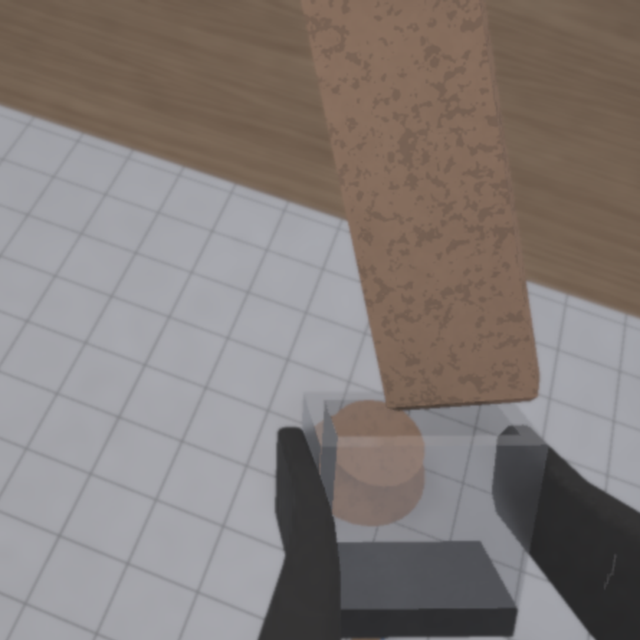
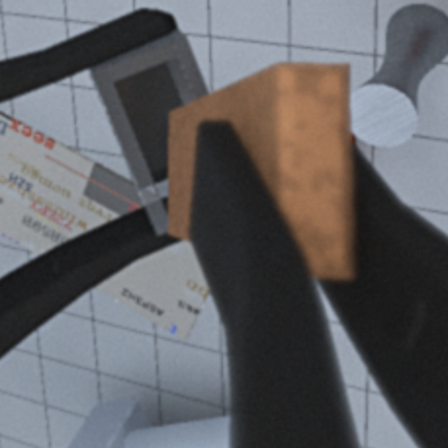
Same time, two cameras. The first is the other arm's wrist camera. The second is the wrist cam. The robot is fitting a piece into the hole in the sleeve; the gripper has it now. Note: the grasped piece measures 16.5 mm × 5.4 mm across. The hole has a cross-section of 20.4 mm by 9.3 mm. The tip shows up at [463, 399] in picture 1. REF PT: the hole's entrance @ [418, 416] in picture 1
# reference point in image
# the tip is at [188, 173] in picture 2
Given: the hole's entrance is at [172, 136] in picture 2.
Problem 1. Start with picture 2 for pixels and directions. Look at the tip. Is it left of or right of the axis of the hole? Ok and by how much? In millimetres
2.0 mm right
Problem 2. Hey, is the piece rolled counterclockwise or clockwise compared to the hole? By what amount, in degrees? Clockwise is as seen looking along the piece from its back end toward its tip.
24 degrees clockwise
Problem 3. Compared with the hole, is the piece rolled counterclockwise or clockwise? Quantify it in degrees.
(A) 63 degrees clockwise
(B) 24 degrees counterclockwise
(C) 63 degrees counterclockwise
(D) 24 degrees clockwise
D
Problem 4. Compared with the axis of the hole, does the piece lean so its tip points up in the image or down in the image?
down
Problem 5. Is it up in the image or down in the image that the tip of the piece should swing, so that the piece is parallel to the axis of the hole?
up
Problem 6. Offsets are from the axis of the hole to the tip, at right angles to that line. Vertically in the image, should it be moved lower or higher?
Higher
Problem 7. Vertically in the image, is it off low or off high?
Low
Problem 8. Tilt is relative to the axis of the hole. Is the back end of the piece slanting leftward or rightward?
It slants leftward.
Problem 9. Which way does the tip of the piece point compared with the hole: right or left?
Right
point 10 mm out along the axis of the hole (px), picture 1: [427, 336]
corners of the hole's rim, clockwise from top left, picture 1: [324, 400], [492, 398], [520, 435], [337, 436]
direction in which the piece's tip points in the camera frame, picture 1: [0.26, 0.91, 0.31]
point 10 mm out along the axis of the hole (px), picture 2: [184, 154]
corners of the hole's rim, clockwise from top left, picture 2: [112, 82], [176, 56], [230, 190], [167, 215]
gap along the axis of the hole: 2.1 mm
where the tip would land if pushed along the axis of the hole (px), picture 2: [185, 169]
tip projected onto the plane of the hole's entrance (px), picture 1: [461, 416]
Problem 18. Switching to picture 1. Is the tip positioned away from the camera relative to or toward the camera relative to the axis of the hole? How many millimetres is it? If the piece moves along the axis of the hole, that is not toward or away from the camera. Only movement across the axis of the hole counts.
1.6 mm away
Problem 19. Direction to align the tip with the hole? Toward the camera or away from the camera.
toward
